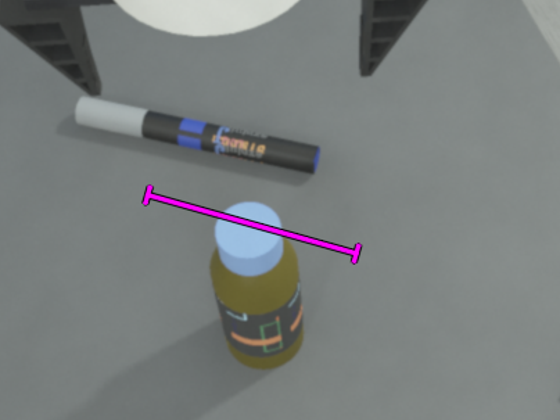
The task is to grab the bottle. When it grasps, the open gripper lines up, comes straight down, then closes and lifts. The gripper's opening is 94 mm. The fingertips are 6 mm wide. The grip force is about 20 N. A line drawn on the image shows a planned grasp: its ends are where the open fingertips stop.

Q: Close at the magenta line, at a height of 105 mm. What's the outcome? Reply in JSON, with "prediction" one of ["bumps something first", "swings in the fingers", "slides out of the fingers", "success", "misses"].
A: {"prediction": "misses"}
